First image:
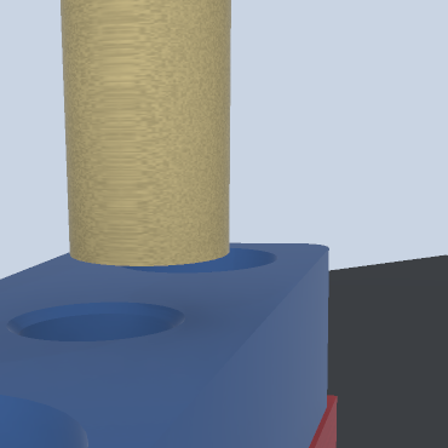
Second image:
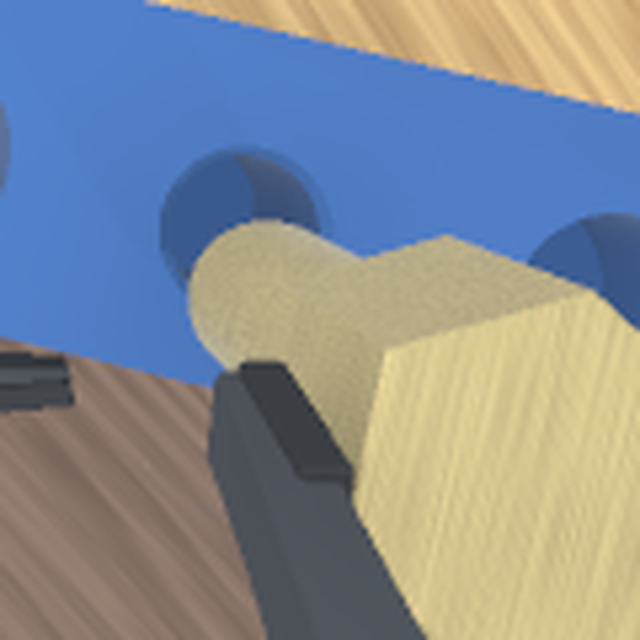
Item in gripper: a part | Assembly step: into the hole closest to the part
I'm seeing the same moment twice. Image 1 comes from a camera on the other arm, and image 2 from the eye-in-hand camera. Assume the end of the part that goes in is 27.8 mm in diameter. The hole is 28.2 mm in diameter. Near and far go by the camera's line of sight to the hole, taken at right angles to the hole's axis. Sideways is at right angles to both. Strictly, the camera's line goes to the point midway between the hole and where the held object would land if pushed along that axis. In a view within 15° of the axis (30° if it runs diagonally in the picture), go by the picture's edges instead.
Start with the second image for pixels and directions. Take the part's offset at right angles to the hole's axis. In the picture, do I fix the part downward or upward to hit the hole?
Fix it upward in the picture.

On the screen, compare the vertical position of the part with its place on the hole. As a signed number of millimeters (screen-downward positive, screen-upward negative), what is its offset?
+8.8 mm

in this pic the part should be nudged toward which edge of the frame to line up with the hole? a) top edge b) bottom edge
a
